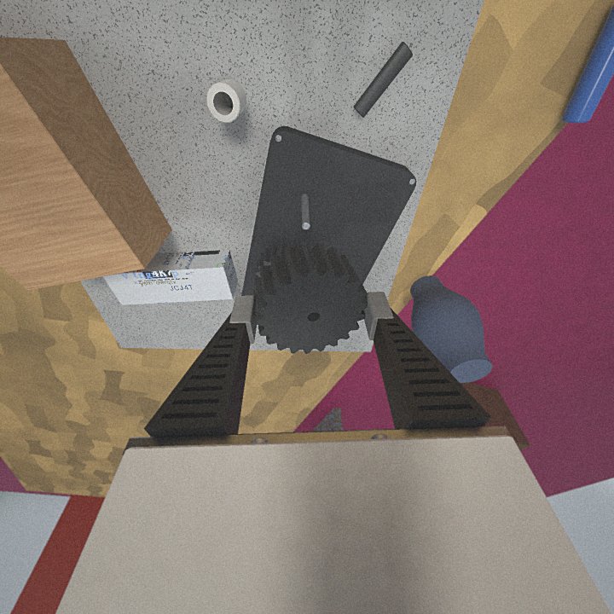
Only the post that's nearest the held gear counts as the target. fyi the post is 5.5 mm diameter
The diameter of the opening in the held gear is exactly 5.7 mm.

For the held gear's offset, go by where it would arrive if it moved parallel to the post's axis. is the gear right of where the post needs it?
no
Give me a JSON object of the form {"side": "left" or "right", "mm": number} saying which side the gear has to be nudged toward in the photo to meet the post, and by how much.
{"side": "right", "mm": 1.8}
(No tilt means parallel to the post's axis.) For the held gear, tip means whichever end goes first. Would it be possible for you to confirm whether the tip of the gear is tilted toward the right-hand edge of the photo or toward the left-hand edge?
It is tilted toward the left-hand edge.
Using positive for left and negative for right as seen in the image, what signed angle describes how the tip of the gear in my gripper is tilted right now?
10°
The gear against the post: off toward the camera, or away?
away
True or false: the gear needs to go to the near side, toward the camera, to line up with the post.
True
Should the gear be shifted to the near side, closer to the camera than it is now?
Yes
